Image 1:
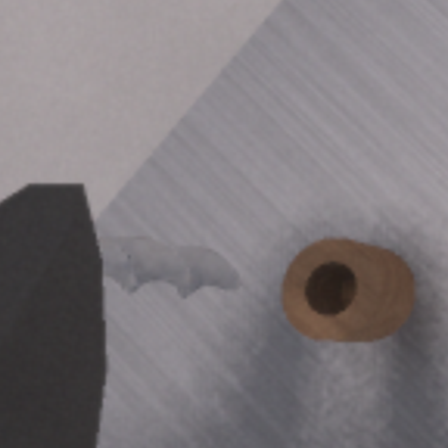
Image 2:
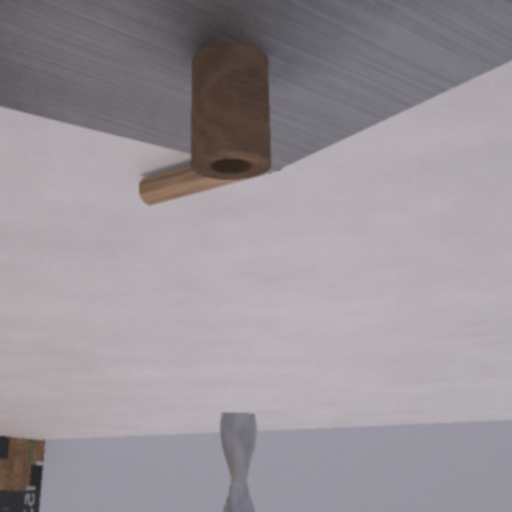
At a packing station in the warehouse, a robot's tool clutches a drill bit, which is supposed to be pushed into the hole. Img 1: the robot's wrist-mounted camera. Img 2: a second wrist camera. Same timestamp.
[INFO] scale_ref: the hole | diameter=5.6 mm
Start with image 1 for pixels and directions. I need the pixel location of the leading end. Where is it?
(219, 275)
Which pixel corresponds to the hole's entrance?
(331, 288)
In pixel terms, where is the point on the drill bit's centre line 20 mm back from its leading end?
(118, 263)
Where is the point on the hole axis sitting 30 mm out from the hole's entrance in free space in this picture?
(228, 274)
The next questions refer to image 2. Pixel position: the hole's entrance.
(230, 166)
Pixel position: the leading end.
(238, 413)
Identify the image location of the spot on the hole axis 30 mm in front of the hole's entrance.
(233, 410)
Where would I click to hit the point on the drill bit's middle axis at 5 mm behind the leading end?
(238, 461)
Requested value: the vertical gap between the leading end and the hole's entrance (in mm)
30 mm
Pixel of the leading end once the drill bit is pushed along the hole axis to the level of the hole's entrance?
(235, 165)
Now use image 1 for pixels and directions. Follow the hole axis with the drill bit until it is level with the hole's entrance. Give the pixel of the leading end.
(325, 290)
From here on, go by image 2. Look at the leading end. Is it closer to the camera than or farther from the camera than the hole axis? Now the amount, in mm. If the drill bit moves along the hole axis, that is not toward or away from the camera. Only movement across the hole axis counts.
0 mm
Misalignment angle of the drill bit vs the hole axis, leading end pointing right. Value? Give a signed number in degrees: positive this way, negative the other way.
0
